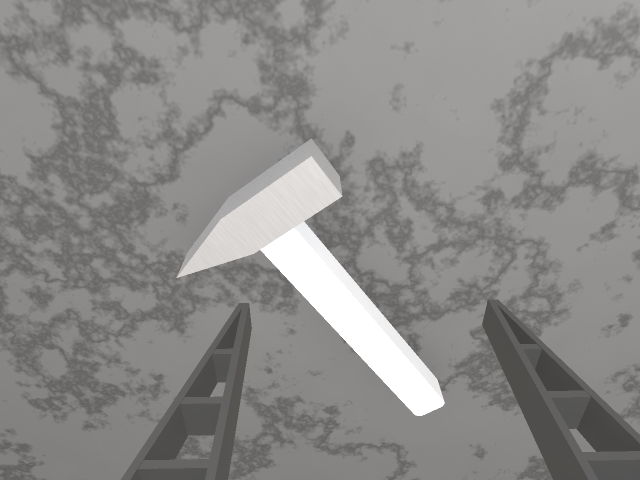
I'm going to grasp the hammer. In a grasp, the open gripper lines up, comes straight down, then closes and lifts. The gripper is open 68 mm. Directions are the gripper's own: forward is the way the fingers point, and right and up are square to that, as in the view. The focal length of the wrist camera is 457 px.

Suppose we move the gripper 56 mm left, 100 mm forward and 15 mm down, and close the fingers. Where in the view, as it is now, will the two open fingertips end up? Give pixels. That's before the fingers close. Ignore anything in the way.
[161, 207] and [299, 206]

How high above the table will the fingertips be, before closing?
20 mm

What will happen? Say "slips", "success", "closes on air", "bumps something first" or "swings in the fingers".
bumps something first
